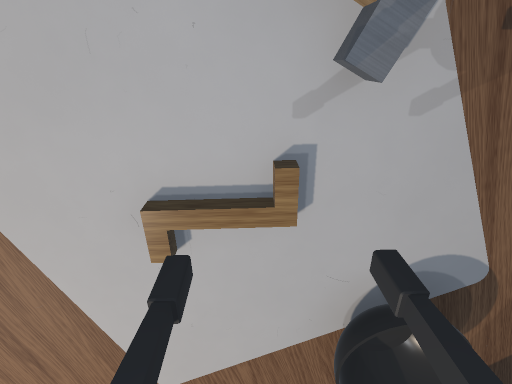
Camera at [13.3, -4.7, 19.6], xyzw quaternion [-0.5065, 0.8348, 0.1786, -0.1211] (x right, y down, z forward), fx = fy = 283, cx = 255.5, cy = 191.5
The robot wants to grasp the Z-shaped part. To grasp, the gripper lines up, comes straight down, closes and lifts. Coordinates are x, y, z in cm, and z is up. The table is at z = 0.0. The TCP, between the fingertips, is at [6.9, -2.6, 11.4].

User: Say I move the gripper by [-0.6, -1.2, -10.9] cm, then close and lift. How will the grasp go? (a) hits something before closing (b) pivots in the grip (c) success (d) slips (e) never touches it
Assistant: c

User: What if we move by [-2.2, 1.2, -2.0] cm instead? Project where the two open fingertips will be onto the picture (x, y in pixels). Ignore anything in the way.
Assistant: [204, 281] and [344, 277]

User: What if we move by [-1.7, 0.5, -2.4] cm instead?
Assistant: [213, 261] and [352, 258]
